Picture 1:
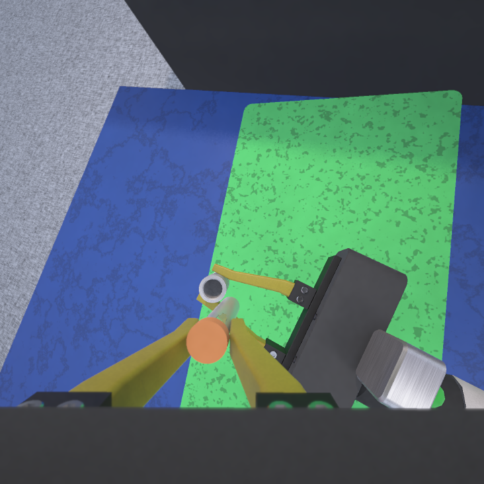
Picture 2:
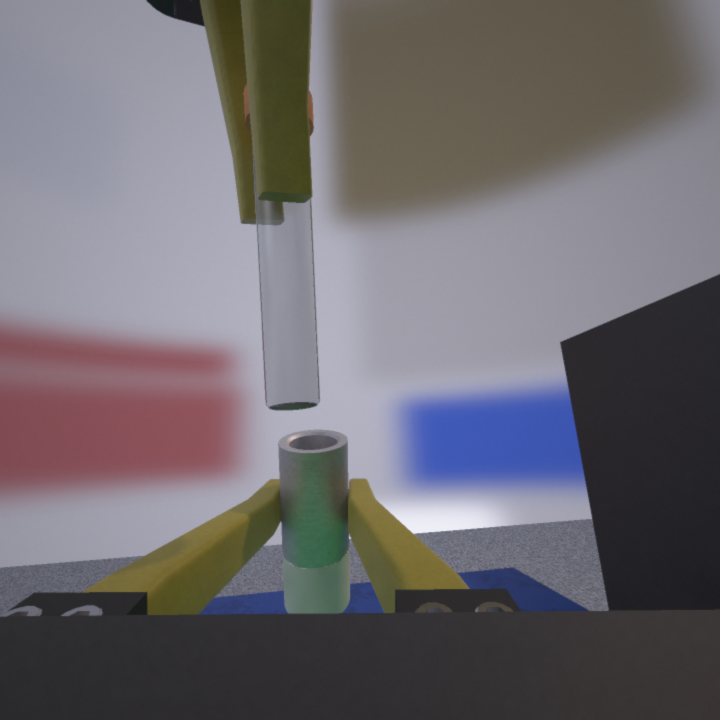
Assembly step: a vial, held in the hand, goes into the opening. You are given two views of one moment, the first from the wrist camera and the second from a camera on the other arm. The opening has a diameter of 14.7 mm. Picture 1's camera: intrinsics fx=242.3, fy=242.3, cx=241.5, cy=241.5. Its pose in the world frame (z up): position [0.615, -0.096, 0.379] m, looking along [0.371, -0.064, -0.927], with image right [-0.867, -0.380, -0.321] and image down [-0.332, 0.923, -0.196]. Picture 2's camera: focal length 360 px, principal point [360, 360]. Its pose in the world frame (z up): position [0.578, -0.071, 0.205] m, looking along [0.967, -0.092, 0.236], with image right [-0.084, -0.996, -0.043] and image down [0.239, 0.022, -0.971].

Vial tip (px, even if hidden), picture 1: [230, 306]
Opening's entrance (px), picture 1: [212, 288]
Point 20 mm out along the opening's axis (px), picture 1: [209, 292]
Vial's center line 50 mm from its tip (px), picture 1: [217, 325]
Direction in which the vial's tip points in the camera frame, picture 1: [0.07, 0.08, 0.99]
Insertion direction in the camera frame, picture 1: [0.00, 0.07, 1.00]
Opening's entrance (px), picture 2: [313, 440]
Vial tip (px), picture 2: [293, 406]
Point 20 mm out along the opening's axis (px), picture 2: [311, 375]
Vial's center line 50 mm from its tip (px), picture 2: [283, 204]
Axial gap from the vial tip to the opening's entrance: 15 mm
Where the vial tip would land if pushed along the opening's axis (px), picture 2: [295, 463]
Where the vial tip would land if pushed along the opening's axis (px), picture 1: [231, 302]
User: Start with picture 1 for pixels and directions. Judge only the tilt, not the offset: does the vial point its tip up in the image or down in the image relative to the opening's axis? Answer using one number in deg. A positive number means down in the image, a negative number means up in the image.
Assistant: 1
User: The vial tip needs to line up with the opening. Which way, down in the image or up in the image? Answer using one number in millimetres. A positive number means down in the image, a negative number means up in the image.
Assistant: -10
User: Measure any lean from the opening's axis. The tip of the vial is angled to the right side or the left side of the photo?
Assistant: It is angled to the right side.
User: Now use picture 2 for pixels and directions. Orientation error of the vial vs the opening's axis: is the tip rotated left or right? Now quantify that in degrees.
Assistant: Right, 1°
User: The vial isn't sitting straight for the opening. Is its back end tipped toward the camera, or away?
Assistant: Away
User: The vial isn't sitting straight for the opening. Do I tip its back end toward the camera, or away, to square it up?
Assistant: Toward
